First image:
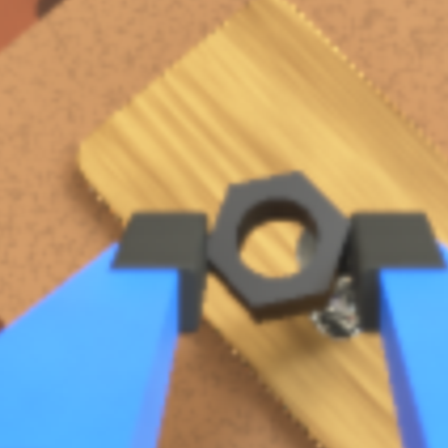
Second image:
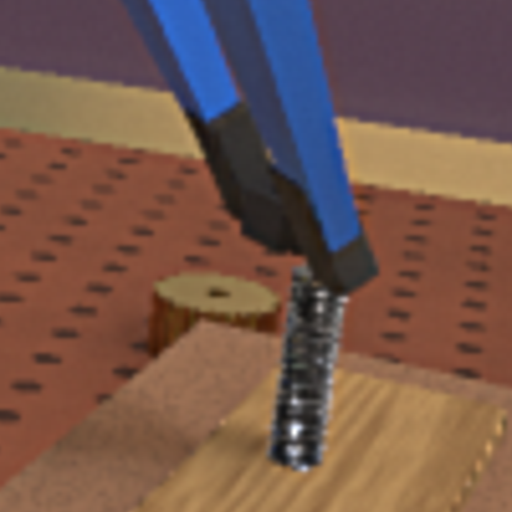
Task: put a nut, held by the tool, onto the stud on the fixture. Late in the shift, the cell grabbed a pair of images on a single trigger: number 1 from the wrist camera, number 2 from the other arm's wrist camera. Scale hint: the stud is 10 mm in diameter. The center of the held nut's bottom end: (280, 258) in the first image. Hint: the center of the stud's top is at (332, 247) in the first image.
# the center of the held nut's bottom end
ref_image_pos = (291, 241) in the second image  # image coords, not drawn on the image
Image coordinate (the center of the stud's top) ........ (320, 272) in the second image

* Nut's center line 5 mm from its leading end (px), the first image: (278, 246)
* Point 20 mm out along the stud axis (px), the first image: (325, 199)
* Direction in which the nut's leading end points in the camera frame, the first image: [0.05, 0.47, 0.88]
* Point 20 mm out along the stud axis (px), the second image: (336, 158)
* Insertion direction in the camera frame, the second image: [-0.12, 0.94, 0.31]
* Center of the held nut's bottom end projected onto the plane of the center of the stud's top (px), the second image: (288, 261)
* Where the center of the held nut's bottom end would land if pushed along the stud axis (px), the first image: (282, 266)

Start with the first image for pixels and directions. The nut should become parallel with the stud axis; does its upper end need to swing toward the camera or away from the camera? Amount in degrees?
1.7° toward

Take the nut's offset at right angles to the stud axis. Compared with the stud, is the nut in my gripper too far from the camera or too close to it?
It's too close to the camera.

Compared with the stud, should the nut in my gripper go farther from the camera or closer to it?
It should go farther from the camera.

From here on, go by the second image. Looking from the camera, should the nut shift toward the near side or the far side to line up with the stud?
Near side

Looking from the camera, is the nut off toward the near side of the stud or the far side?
Far side
